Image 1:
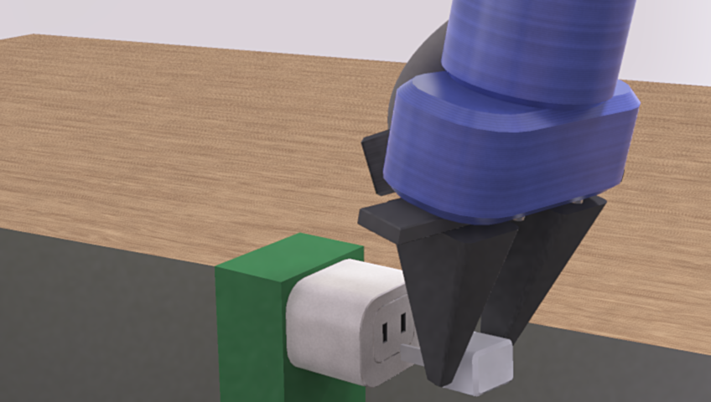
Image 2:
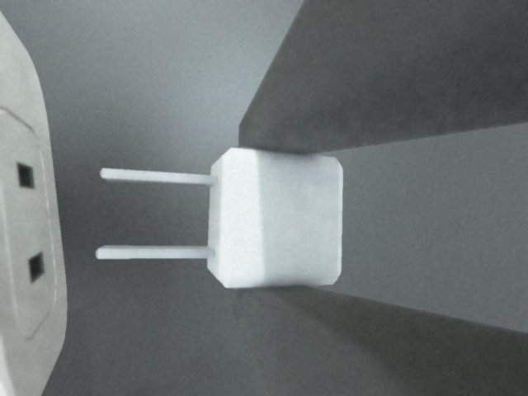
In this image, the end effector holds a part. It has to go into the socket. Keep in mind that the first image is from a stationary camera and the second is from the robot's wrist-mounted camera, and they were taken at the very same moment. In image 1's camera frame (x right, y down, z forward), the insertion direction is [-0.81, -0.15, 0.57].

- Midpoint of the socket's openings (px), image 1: [394, 327]
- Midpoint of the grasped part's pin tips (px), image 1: [412, 347]
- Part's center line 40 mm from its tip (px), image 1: [493, 367]
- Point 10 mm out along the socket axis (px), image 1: [415, 333]
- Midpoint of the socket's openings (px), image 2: [31, 221]
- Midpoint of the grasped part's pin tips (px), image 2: [100, 213]
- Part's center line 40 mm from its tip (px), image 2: [319, 219]
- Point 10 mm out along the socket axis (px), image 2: [109, 213]
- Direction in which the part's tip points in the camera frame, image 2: [-0.96, -0.05, -0.29]
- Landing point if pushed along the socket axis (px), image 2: [42, 219]
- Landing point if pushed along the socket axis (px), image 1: [394, 343]

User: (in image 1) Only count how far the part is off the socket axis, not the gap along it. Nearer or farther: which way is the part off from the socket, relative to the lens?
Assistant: Farther

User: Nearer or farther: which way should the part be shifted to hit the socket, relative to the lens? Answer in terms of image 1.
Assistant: Nearer

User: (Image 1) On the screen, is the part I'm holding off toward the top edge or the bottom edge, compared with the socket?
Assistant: bottom

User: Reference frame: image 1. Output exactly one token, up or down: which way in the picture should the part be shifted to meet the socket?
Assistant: up

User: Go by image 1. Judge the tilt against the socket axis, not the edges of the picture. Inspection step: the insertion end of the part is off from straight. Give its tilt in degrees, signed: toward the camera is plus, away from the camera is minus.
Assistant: -10°

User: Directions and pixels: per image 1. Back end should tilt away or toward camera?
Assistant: away

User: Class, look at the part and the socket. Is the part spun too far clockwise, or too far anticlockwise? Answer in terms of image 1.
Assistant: clockwise

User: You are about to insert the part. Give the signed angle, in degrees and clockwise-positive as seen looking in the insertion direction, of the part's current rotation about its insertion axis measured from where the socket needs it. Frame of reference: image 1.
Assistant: +2°
